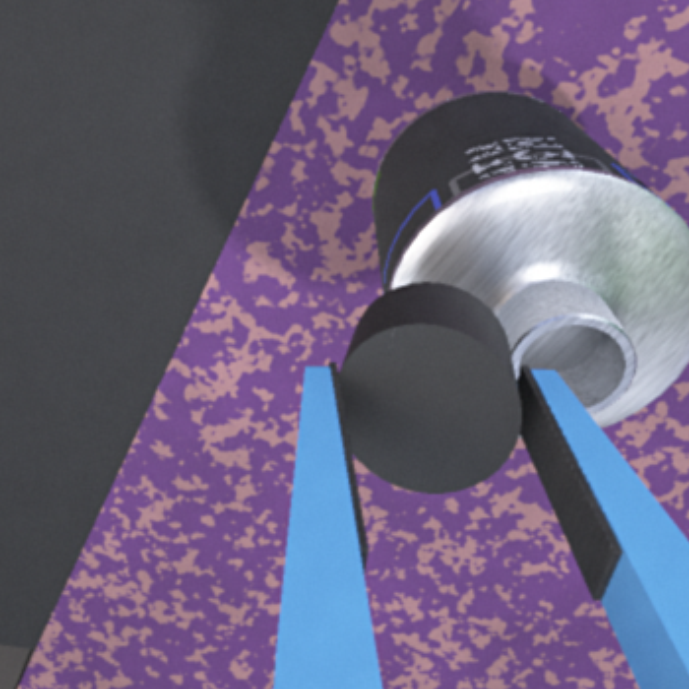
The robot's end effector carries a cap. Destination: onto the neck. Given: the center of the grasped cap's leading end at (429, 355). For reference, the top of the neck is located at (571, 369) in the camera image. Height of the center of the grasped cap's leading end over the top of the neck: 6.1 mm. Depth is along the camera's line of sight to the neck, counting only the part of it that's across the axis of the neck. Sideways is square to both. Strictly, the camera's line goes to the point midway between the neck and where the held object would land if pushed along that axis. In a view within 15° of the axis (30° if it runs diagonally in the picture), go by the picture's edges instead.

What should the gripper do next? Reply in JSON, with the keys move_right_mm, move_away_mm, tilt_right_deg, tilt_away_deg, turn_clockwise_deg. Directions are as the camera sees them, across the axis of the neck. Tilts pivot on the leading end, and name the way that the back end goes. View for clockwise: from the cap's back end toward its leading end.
{"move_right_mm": 25.7, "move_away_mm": 17.0, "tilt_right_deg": 4, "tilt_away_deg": 13, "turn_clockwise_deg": 0}
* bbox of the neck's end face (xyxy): [509, 317, 634, 418]
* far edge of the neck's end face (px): (586, 415)
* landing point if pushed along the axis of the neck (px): (425, 339)
